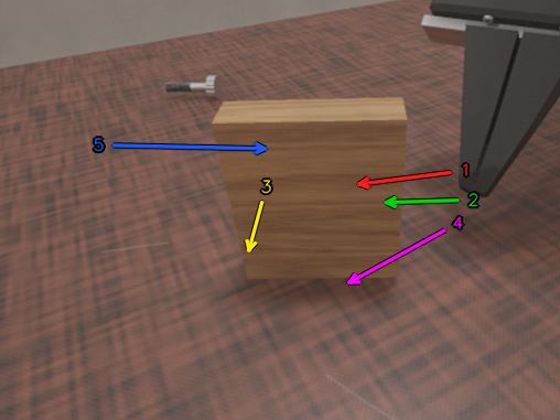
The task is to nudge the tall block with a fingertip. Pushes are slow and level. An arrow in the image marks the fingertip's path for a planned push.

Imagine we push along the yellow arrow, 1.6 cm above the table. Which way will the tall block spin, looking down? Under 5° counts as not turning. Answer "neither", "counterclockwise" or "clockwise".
counterclockwise

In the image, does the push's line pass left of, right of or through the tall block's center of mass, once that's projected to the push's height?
Left of it

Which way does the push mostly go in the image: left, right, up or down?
down

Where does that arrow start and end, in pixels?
From (262, 202) to (248, 250)
